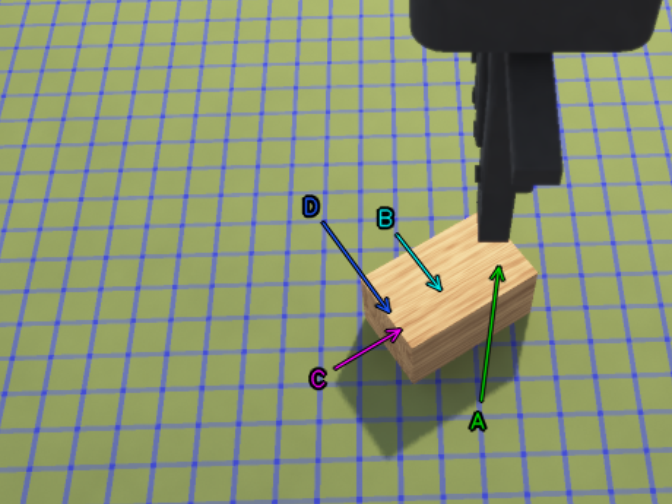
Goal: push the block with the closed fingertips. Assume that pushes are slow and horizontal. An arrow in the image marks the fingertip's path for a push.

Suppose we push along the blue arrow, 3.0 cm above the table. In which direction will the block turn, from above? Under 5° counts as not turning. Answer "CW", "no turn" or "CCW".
CCW
